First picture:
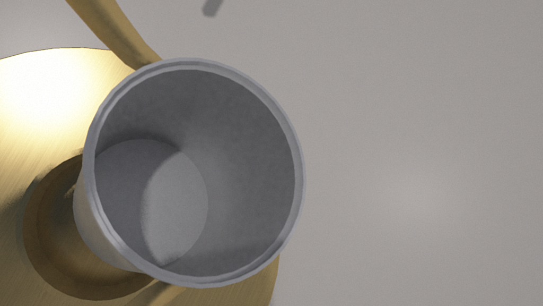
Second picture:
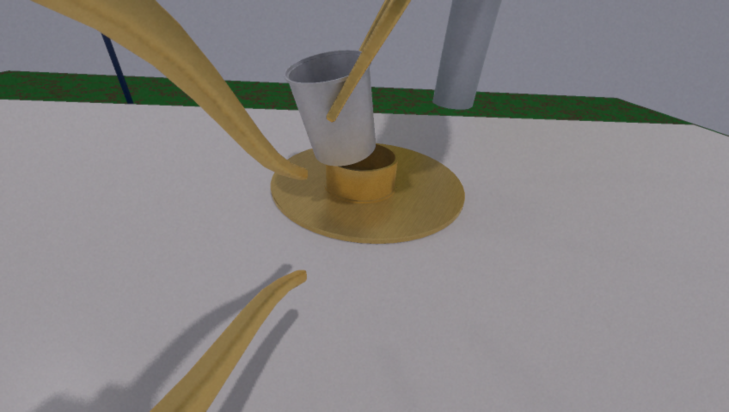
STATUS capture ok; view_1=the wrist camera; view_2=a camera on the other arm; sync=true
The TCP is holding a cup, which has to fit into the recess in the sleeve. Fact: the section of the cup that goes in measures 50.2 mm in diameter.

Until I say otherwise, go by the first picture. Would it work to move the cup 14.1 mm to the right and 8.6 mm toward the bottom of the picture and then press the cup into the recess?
Not yet. That move goes the wrong way. Tilt the cup's tail end 11° to the left and 10° toward the bottom of the picture, pivoting on its leading end. Shift the cup 14.1 mm to the left and 8.6 mm toward the bottom of the picture. Then guide it straight in.
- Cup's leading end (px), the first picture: (146, 202)
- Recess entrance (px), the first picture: (106, 224)
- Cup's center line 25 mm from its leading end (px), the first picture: (165, 191)
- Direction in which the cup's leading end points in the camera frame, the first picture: [-0.49, 0.24, 0.84]
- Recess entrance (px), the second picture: (362, 154)
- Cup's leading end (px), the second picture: (345, 147)
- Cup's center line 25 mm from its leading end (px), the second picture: (338, 118)
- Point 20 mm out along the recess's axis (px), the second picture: (363, 131)
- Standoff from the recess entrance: 9.5 mm
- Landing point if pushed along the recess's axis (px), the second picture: (344, 158)
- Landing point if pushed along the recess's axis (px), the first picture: (145, 201)
